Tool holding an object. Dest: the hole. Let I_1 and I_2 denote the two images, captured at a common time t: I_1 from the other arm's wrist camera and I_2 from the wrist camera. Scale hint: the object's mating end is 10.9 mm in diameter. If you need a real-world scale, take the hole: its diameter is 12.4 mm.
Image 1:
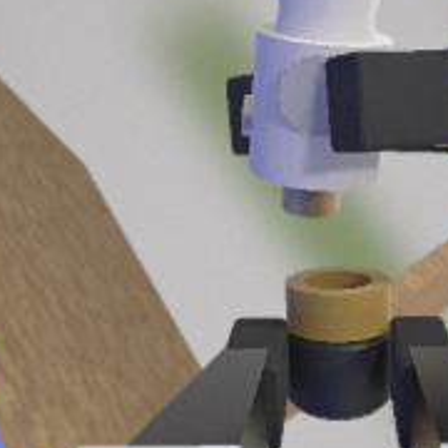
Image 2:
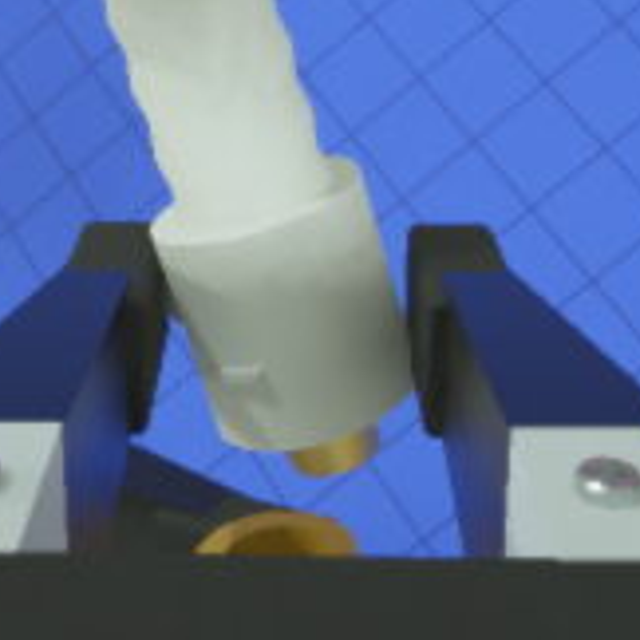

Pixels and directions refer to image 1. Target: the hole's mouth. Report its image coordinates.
(338, 280)
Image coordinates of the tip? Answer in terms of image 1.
(309, 208)
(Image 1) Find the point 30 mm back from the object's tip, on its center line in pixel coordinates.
(324, 42)
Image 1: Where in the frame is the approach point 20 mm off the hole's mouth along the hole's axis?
(336, 170)
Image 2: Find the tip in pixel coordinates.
(336, 451)
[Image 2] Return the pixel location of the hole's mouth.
(275, 555)
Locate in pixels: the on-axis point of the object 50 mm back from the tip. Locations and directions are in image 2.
(201, 35)
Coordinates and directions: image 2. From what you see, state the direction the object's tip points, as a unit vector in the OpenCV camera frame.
[0.29, 0.92, 0.25]
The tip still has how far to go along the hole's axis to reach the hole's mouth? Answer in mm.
12.1 mm
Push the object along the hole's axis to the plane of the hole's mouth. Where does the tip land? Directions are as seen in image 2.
(345, 545)
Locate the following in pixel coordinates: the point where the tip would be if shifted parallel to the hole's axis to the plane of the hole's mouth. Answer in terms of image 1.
(311, 271)
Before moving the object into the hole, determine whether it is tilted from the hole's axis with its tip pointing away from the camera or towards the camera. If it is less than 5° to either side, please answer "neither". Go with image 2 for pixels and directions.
neither
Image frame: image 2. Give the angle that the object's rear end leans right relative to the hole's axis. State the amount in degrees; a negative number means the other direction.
-11
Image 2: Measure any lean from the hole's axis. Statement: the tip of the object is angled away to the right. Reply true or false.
true
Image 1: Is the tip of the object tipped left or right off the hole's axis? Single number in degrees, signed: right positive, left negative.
-6
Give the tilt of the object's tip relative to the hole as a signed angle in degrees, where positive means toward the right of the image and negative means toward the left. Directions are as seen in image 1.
-6°
